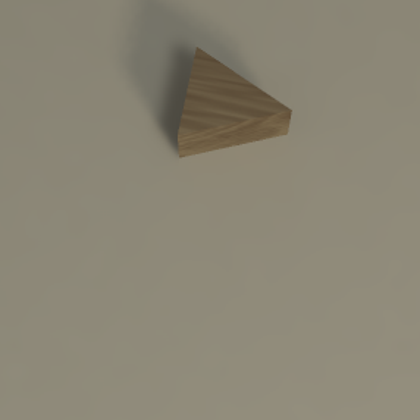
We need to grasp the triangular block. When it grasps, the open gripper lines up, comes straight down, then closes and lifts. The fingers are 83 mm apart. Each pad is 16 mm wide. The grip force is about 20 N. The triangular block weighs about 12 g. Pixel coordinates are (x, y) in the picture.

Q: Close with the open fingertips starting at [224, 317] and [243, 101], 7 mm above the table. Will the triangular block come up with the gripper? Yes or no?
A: No
